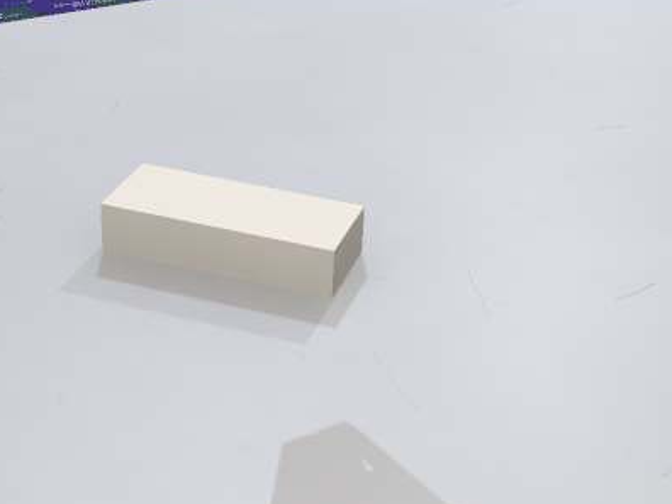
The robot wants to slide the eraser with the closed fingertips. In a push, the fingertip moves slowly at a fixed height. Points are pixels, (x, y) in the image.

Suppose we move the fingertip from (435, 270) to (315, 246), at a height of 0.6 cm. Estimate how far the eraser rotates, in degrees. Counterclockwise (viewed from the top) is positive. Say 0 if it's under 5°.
0
